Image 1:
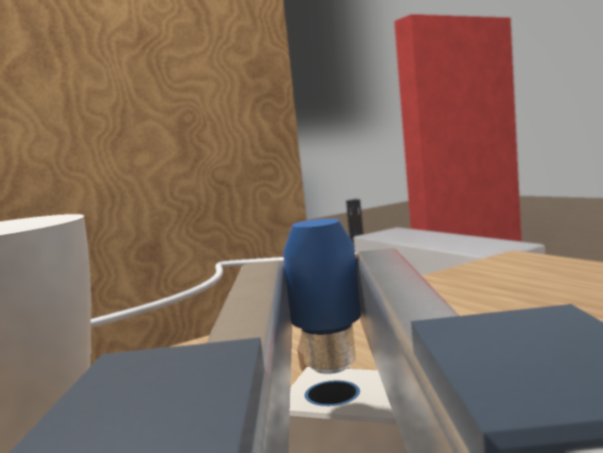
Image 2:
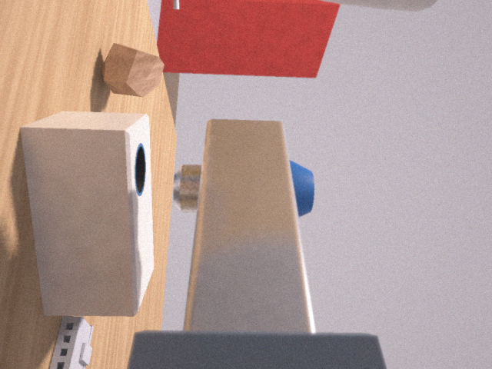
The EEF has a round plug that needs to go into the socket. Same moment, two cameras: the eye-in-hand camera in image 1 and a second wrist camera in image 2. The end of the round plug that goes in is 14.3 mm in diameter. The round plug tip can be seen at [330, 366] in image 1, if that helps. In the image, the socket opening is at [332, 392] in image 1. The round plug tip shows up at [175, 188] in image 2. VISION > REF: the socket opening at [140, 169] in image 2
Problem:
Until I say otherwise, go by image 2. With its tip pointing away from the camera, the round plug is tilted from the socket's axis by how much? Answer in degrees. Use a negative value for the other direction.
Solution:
0
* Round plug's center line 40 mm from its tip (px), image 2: [309, 191]
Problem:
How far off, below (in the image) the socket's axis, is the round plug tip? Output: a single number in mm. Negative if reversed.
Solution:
5
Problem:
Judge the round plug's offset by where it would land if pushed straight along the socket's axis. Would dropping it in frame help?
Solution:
No
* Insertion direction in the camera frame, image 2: [-1.00, -0.03, -0.04]
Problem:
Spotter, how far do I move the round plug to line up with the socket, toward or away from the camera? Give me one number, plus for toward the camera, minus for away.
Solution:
-6 mm
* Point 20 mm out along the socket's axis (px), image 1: [325, 327]
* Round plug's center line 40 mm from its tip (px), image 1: [315, 223]
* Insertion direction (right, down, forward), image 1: [0.11, 0.98, 0.15]
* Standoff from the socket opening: 12 mm
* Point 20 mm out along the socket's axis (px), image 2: [205, 171]
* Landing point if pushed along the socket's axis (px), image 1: [335, 405]
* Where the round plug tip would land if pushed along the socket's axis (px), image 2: [135, 187]
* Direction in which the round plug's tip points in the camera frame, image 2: [-1.00, -0.03, -0.04]
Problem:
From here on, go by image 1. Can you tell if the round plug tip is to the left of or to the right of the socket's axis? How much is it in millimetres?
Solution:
0 mm
